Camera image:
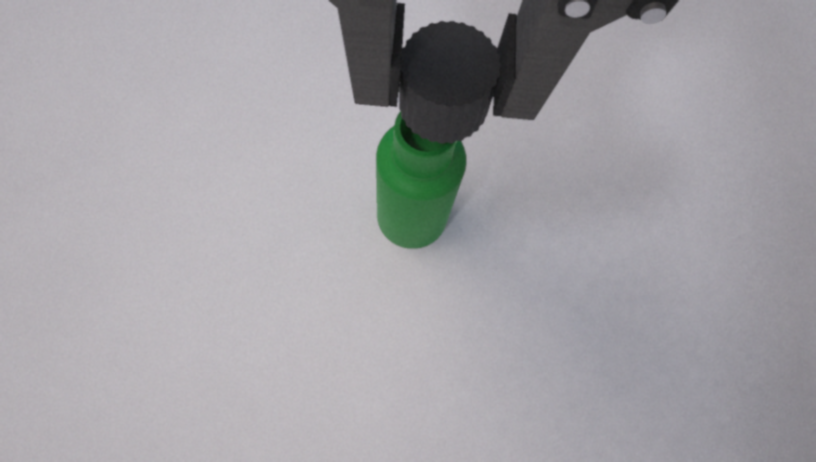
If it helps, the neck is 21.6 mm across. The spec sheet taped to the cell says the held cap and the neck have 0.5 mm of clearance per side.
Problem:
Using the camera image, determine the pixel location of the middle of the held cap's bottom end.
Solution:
[443, 103]
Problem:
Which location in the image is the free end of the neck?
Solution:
[426, 127]
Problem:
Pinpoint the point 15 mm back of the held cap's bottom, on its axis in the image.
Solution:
[448, 74]
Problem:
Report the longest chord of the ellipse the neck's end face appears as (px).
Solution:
62
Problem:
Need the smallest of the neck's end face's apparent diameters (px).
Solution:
55
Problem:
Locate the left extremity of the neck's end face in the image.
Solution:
[395, 122]
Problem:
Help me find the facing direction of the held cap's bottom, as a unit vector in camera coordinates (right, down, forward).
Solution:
[-0.03, 0.32, 0.95]
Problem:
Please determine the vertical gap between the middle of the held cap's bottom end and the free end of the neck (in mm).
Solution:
16.5
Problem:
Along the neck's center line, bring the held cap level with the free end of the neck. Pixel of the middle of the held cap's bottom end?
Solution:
[438, 129]
